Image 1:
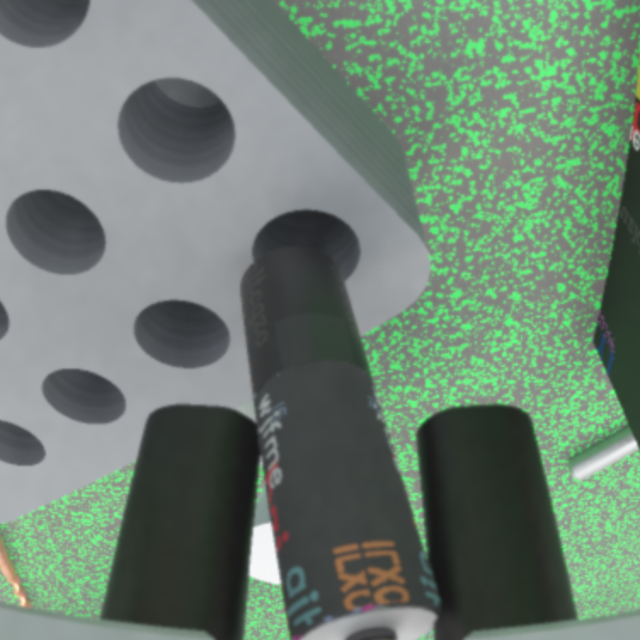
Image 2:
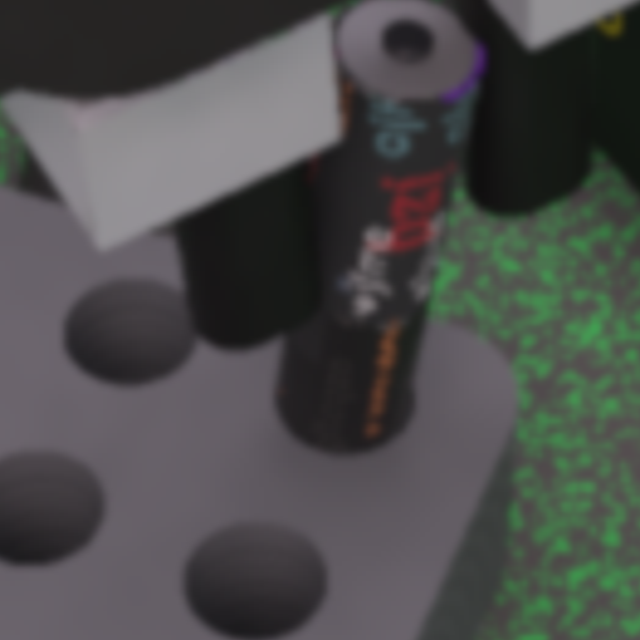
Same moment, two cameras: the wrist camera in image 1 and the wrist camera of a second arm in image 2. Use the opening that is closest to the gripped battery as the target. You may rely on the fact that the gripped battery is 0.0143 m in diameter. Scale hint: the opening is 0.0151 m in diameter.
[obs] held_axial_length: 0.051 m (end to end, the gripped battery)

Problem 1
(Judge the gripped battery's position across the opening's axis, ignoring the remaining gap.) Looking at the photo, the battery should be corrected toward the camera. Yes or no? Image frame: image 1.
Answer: Yes
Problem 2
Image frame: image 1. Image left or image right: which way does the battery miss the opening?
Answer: Image left
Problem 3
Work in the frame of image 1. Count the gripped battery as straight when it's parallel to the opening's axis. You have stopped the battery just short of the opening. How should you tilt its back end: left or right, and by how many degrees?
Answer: Left, 8°
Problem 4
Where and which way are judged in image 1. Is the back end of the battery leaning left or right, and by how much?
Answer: Right, 8°
